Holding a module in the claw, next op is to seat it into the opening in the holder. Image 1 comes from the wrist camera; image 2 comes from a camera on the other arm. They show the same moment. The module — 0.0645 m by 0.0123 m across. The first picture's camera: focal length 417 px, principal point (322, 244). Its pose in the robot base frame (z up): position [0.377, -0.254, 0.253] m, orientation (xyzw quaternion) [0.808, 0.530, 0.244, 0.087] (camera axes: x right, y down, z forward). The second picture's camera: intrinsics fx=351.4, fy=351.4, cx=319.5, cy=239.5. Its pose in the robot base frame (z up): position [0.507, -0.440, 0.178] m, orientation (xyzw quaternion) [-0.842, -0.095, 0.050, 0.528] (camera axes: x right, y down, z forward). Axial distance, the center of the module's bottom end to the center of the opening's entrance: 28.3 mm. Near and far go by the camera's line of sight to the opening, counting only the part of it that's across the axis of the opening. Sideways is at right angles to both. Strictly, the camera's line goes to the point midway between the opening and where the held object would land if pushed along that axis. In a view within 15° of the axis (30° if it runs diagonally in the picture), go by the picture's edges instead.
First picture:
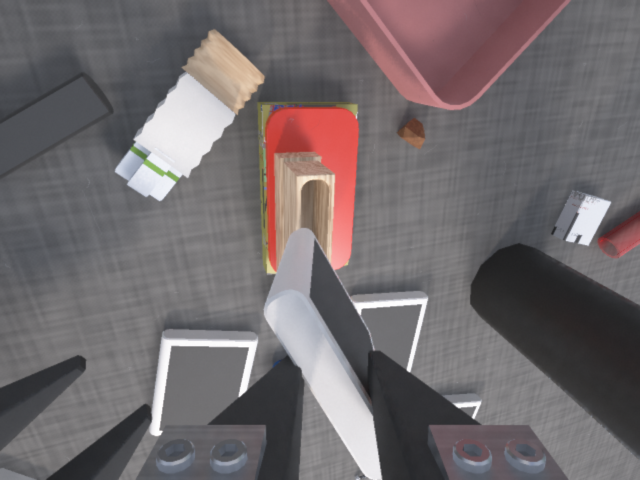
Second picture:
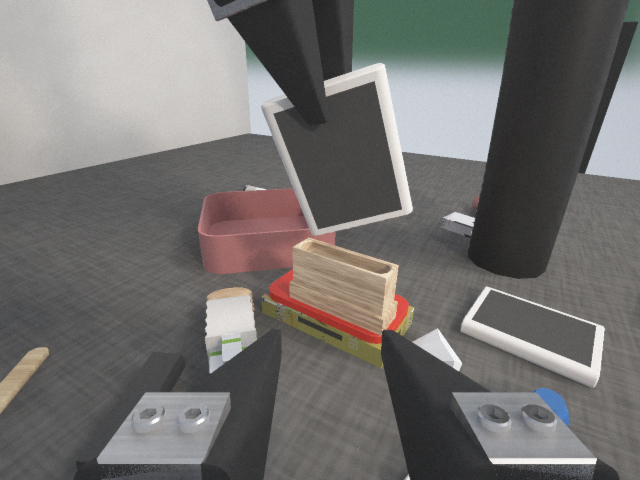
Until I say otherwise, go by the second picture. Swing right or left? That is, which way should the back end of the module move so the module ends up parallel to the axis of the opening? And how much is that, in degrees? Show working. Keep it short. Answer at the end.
Leading end at (360, 220)
50 mm back along its center line: (338, 147)
If it were straight, that would be at (366, 139)
The difference has a component of 27.3 px left
At about 1.8 px/mm, that's 27.3 / 1.8 = 15.2 mm
Its back end leans asin(15.2 / 50) = 18° that way, so its leading end points right
Answer: right, 18 deg

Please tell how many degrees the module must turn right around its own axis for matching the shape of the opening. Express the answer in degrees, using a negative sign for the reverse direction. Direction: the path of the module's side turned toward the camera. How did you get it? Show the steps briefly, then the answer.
Across its leading end, its midline runs from (313, 232) to (410, 209)
Matched to the opening, that would run from (320, 218) to (408, 224)
So it's rolled about 29° right
Answer: -29

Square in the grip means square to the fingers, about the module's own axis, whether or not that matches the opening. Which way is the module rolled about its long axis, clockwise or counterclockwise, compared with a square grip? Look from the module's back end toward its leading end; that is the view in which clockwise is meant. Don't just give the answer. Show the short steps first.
Across its leading end, its midline runs from (313, 232) to (410, 209)
Square in the fingers, that would run from (320, 218) to (408, 224)
So it's rolled about 29° counterclockwise
Answer: counterclockwise

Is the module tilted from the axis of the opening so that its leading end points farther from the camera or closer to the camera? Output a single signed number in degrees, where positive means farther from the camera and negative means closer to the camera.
11

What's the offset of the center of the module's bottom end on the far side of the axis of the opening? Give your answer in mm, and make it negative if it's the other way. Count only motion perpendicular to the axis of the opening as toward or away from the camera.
-5.5

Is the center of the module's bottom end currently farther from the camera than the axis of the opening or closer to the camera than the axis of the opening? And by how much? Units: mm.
closer, 5.5 mm
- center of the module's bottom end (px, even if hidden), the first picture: (330, 288)
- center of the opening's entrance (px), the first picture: (314, 243)
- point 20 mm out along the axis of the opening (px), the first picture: (326, 259)
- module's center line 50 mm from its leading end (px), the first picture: (333, 336)
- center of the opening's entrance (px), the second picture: (343, 255)
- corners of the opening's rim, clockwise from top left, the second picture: (297, 246), (309, 239), (393, 265), (384, 275)
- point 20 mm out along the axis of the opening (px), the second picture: (344, 228)
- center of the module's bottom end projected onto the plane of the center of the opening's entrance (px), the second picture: (357, 260)
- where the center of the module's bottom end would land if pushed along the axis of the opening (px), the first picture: (313, 262)

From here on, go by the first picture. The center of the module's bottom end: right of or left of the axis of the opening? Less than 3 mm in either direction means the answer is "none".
left

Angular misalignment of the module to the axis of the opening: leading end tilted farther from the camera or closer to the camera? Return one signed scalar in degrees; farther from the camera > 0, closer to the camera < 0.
19

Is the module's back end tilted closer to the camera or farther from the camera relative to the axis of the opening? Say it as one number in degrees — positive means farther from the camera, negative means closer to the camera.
-19
